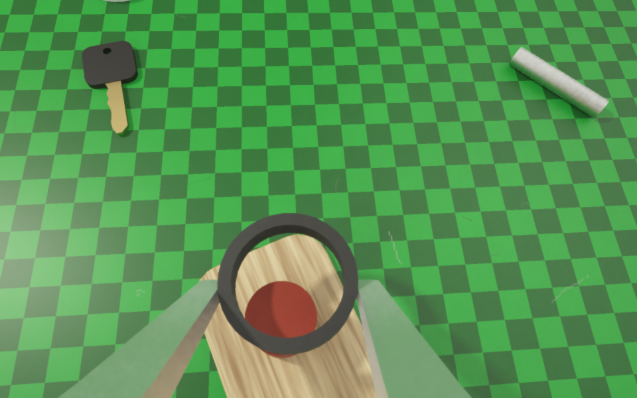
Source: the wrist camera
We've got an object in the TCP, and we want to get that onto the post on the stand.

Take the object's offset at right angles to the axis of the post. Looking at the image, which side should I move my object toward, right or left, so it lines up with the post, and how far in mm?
Left, 2.6 mm

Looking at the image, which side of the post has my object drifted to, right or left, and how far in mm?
Right, 2.6 mm

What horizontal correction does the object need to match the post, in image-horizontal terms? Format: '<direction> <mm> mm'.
left 2.6 mm

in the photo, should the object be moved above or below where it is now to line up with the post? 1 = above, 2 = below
2

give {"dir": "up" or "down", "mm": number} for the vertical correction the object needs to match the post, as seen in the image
{"dir": "down", "mm": 9.3}
